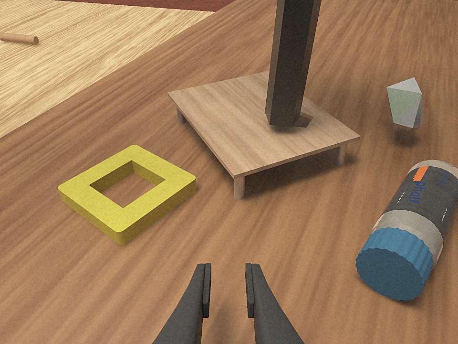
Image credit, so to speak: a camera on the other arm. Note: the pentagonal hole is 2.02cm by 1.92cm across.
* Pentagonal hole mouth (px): (294, 118)
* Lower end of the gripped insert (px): (281, 117)
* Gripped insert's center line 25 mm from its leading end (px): (288, 72)
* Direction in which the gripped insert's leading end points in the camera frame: [-0.03, 0.73, 0.68]
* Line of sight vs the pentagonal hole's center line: 61°
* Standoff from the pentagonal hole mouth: 5.9 mm
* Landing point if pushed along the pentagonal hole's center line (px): (280, 127)
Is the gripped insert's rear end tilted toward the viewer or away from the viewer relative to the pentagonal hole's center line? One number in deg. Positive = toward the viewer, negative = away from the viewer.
4
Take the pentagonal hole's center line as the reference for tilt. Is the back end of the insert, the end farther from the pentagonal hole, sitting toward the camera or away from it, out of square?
Toward the camera
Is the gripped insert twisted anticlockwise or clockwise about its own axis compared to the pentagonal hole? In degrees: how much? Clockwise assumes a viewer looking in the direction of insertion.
0°
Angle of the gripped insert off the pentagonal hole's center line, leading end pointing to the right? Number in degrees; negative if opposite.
-3
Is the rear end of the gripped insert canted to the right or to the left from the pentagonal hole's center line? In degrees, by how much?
3° right
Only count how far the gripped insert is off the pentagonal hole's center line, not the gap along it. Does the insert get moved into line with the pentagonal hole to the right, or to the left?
right
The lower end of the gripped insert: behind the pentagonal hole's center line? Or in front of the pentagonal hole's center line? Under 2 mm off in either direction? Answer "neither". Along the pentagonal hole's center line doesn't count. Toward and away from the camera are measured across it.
In front
